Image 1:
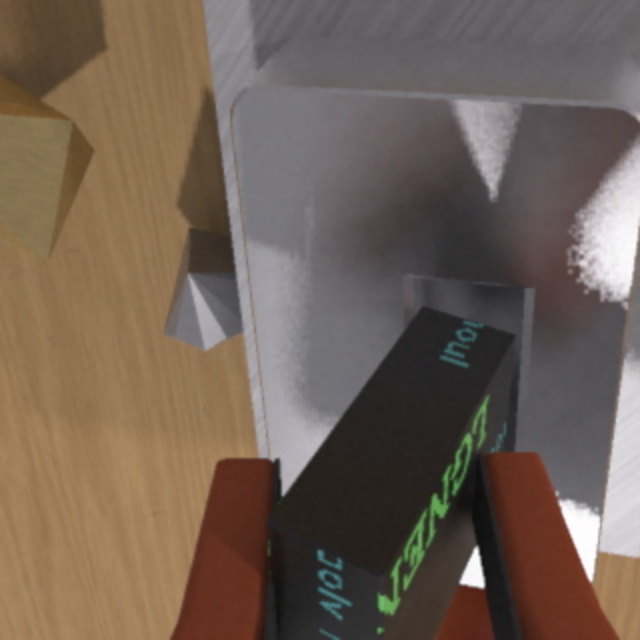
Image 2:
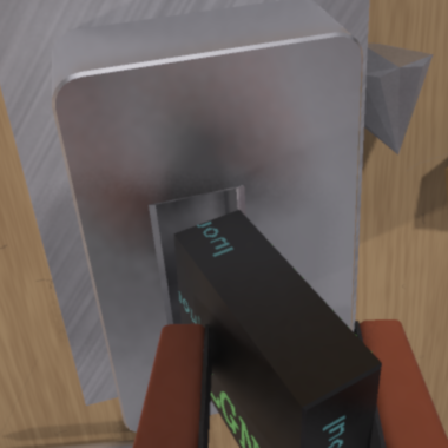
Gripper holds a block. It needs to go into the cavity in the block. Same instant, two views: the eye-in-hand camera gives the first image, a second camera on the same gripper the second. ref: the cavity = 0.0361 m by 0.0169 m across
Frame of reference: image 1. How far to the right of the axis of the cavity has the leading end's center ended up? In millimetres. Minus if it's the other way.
0.1
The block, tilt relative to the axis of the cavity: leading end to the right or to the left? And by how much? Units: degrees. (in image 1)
15 deg right
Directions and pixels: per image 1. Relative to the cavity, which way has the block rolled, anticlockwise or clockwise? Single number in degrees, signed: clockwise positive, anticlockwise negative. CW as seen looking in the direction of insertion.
2
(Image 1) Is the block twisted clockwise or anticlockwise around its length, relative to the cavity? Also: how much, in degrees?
2 deg clockwise
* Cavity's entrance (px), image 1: (465, 380)
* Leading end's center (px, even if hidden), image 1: (462, 404)
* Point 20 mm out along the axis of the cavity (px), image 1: (450, 476)
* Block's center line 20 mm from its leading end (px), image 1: (409, 497)
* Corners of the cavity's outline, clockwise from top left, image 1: (412, 282), (525, 293), (513, 469), (414, 454)
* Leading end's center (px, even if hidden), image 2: (209, 283)
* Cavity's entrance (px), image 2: (205, 267)
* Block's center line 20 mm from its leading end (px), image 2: (259, 351)
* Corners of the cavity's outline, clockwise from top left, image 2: (156, 209), (238, 192), (247, 317), (175, 335)
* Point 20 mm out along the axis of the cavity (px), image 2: (226, 338)
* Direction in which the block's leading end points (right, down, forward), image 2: [-0.51, -0.41, 0.76]
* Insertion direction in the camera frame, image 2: [-0.27, -0.45, 0.85]
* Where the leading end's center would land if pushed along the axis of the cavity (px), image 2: (204, 266)
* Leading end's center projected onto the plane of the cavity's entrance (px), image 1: (466, 381)
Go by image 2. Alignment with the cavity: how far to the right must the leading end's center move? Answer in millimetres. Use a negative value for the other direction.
0.1
